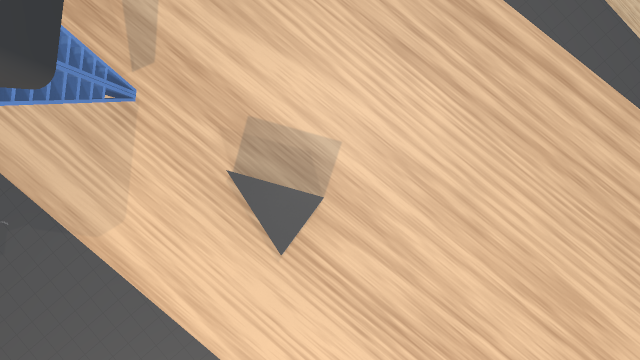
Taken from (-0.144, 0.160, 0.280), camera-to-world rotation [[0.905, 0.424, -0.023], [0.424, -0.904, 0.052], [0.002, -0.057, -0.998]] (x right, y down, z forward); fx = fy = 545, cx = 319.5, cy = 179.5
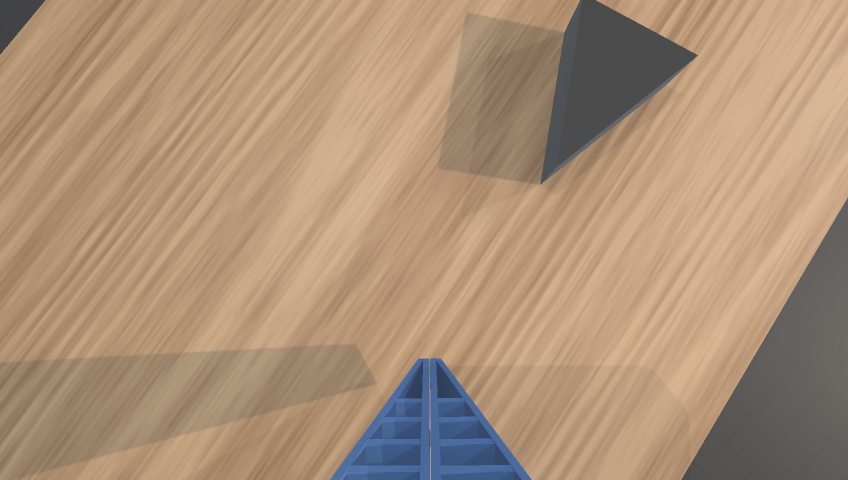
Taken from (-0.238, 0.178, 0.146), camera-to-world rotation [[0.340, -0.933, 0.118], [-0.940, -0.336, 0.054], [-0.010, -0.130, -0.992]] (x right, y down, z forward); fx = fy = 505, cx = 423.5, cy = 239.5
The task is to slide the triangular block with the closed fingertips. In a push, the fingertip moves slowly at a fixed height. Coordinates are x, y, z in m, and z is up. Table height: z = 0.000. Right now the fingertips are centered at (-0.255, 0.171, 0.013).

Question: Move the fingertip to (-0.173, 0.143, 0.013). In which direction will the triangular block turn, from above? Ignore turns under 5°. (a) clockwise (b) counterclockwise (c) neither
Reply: c
